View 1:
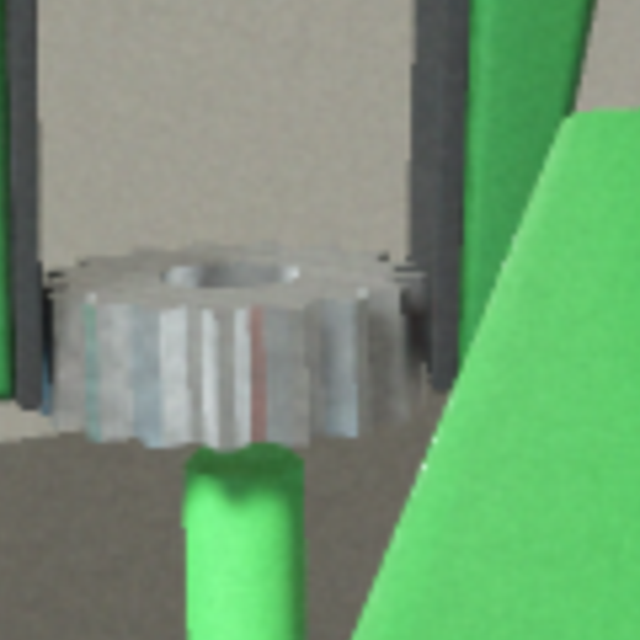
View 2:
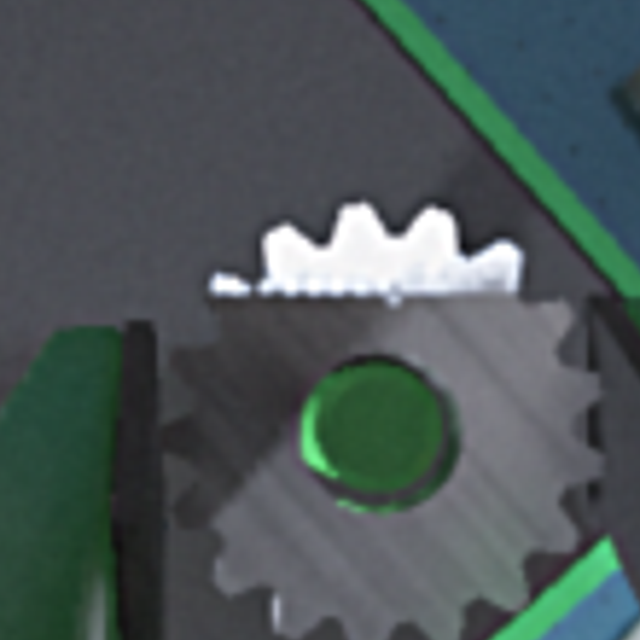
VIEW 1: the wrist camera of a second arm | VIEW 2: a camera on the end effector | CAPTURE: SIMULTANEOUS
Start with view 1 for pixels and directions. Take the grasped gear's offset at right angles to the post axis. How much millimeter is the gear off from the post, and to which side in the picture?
0.6 mm to the left
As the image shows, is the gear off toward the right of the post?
No
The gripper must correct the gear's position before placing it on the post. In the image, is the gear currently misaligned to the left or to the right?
To the left
